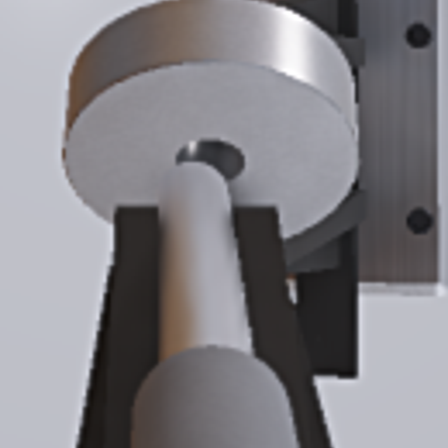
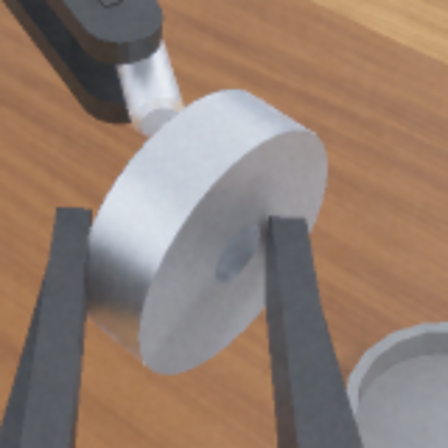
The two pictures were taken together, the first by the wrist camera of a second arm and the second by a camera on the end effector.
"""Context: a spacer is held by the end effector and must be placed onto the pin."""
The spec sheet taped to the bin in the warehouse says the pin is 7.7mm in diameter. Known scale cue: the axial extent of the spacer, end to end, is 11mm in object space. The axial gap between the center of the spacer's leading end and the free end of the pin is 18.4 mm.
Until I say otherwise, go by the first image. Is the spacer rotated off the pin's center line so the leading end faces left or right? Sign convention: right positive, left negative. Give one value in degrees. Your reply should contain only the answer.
-5
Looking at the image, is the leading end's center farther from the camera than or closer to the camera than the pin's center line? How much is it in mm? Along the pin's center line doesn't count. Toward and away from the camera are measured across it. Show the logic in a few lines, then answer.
The first image: leading end at (210, 162), pin at (192, 193)
The second image: leading end at (176, 209), pin at (160, 122)
Let g be the gap along the axis, d the offset away from the first image's camera, and s the offset to the right in the first image
s ≈ 2.4 mm
In the first image it looks 3.5 mm out along the axis: 0.3 g - 0.96 d + 0.02 s = 3.5
In the second image it looks 11.3 mm out along the axis: 0.73 g - 0.24 d - 0.64 s = 11.3
Solving: g = 18.3 mm, d = 2.1 mm
Answer: farther, 2.1 mm
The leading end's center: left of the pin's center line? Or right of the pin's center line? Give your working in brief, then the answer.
Leading end at (210, 162), pin at (192, 193)
Gap along the axis ≈ 18.4 mm
Pushed straight on, it lands at (216, 209)
Its miss has a component of 22.4 px right
Scale that way ≈ 9.21 px/mm
Offset = 22.4 / 9.21 = 2.4 mm
Answer: right
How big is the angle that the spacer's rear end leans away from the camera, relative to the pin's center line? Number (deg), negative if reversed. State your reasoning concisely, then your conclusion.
Leading end at (210, 162)
10 mm back along its center line: (210, 99)
If it were straight, that would be at (207, 139)
The difference has a component of 43.7 px closer to the camera
At about 7.83 px/mm, that's 43.7 / 7.83 = 5.6 mm
Its rear end leans asin(5.6 / 10) = 34° that way, so its leading end points farther from the camera
Answer: -34
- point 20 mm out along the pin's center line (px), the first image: (187, 143)
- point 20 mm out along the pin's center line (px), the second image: (192, 231)
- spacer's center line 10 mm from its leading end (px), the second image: (235, 251)
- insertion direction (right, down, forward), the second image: [-0.20, -0.63, 0.75]
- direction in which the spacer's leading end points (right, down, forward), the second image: [-0.72, -0.44, 0.54]
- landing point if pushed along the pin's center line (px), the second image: (148, 110)
